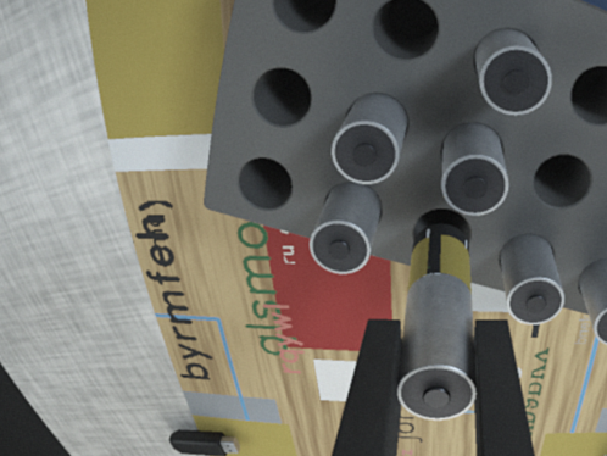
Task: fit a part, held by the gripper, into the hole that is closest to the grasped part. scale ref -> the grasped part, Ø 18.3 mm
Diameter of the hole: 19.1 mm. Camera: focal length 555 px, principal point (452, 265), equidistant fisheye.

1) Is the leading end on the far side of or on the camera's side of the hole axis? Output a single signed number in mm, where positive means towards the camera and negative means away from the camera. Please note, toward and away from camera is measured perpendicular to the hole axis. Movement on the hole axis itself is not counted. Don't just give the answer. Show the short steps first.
Leading end at (440, 248), hole at (441, 234)
Gap along the axis ≈ 9.3 mm
Pushed straight in, it lands at (441, 233)
Its miss has a component of 0.2 px towards the camera
Scale that way ≈ 2.57 px/mm
Offset = 0.2 / 2.57 = 0.1 mm
So: 0.1

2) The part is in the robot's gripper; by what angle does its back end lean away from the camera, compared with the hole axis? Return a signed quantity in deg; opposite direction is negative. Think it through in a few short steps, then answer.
Leading end at (440, 248)
50 mm back along its center line: (437, 351)
If it were straight, that would be at (437, 352)
The difference has a component of 0.5 px towards the camera
At about 2.97 px/mm, that's 0.5 / 2.97 = 0.2 mm
Its back end leans asin(0.2 / 50) = 0° that way
So: 0

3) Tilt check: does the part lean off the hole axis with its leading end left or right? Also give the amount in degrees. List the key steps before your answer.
Leading end at (440, 248)
50 mm back along its center line: (437, 351)
If it were straight, that would be at (437, 352)
The difference has a component of 0.6 px right
At about 4.01 px/mm, that's 0.6 / 4.01 = 0.1 mm
Its back end leans asin(0.1 / 50) = 0° that way
So: 0°
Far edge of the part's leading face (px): (440, 271)
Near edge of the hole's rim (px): (442, 209)
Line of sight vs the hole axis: 30°
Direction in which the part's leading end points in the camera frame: [0.00, -0.54, 0.84]
